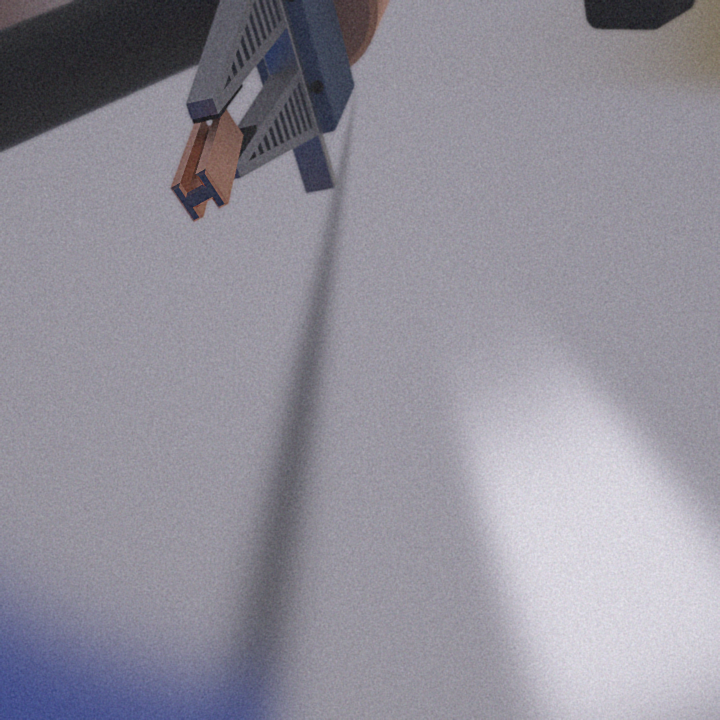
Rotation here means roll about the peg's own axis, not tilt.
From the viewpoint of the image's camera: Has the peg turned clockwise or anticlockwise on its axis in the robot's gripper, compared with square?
Anticlockwise
